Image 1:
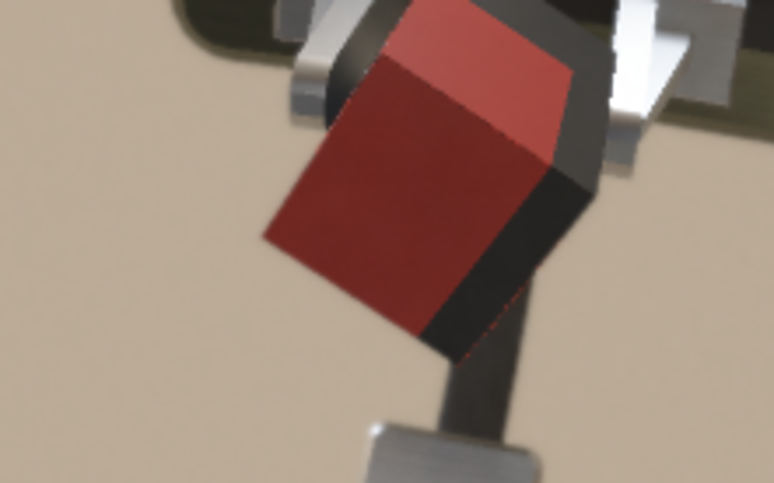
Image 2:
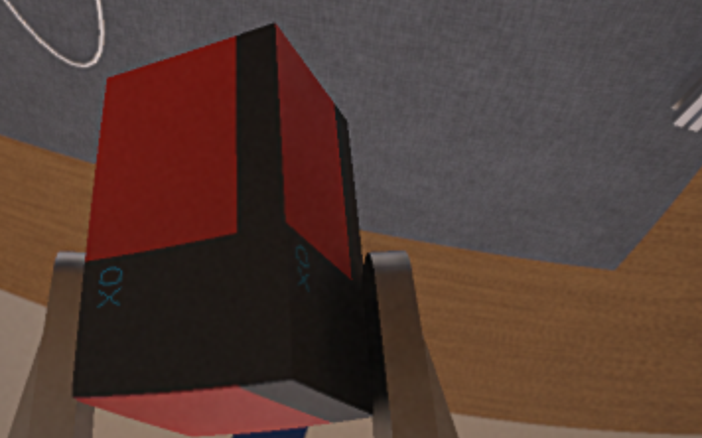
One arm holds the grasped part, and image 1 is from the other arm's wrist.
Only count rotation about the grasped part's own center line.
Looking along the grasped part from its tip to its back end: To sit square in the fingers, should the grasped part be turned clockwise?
No
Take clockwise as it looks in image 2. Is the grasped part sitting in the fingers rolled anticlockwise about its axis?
Yes
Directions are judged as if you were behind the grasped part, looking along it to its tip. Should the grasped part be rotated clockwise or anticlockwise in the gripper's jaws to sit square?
Clockwise
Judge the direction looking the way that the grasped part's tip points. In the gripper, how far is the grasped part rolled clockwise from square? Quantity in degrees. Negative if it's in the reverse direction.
-27
